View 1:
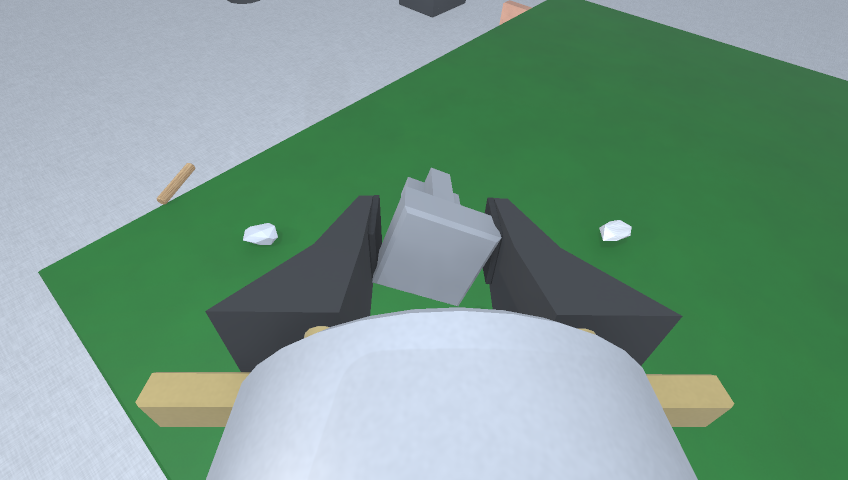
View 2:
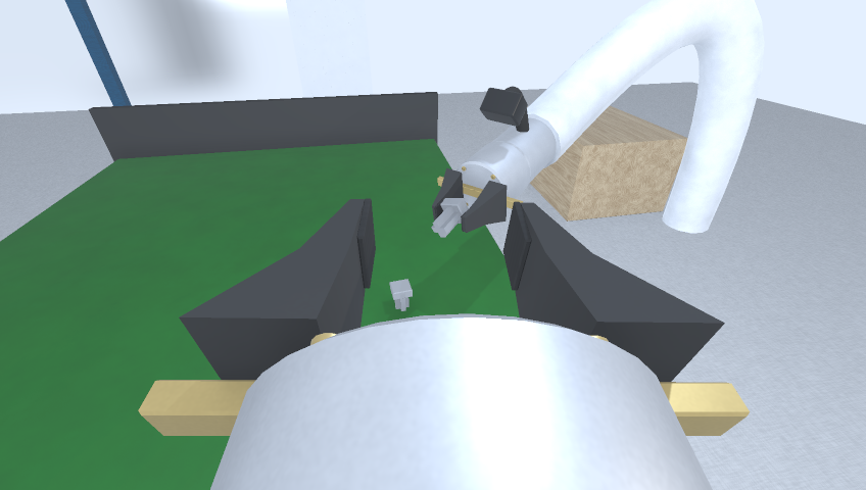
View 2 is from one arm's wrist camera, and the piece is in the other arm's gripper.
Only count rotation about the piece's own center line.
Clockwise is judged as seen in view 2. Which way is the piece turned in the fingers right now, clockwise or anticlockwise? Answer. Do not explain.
Anticlockwise

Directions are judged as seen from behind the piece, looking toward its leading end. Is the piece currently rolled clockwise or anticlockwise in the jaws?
Clockwise

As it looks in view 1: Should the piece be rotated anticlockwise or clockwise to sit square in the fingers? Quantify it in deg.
Anticlockwise, 20 degrees

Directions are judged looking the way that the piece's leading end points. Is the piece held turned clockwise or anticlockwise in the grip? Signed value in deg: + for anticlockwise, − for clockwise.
-20

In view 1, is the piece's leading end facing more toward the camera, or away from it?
Away
